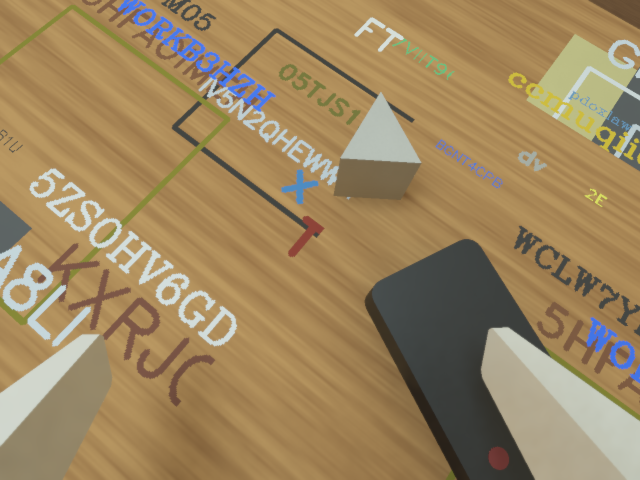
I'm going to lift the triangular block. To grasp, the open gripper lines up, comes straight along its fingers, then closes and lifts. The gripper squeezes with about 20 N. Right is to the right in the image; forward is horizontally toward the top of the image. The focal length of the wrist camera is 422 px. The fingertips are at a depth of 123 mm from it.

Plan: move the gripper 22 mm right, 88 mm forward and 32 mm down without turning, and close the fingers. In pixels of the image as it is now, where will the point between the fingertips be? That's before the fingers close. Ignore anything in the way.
[353, 147]

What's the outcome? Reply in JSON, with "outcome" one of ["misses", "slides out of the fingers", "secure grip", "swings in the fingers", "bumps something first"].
{"outcome": "secure grip"}

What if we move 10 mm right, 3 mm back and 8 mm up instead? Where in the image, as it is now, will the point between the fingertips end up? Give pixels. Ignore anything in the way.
[335, 364]

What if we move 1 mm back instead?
[300, 355]

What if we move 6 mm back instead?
[300, 376]
